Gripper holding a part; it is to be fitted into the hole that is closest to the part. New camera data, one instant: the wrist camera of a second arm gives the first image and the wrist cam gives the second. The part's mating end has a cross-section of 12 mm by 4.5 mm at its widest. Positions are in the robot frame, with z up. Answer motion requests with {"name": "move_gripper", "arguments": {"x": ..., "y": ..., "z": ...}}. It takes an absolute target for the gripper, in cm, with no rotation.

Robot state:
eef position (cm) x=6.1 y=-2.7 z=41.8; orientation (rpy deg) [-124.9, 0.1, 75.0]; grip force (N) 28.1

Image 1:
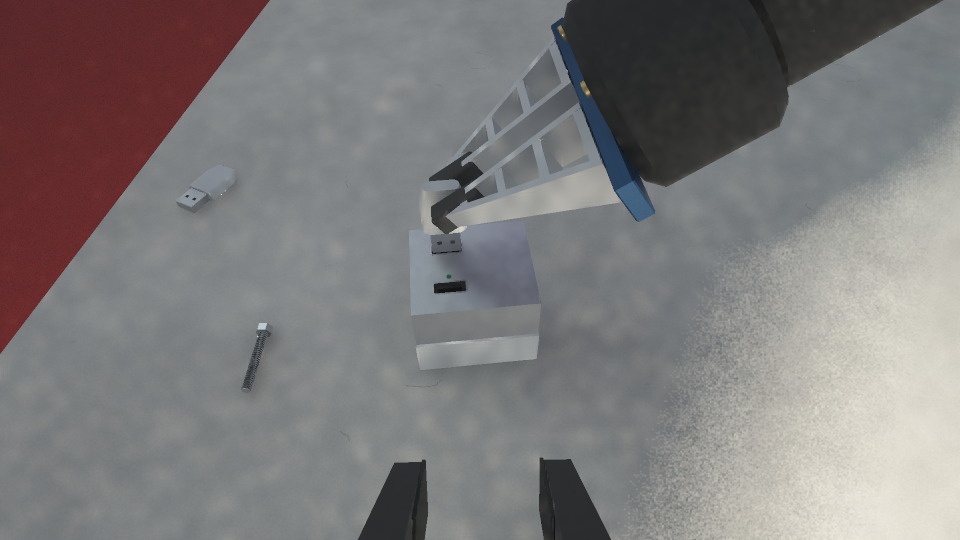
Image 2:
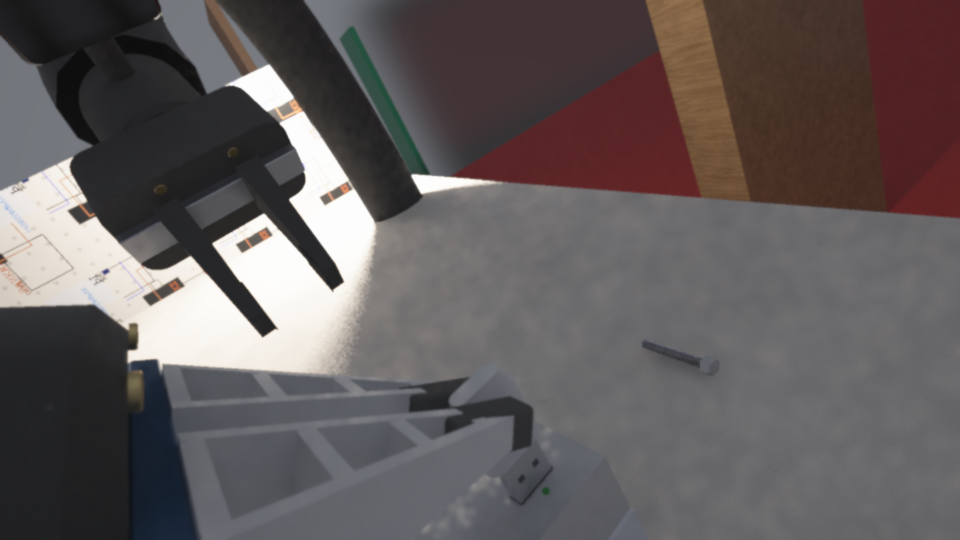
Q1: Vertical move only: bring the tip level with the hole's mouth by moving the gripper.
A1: {"name": "move_gripper", "arguments": {"x": 6.1, "y": -2.7, "z": 41.8}}
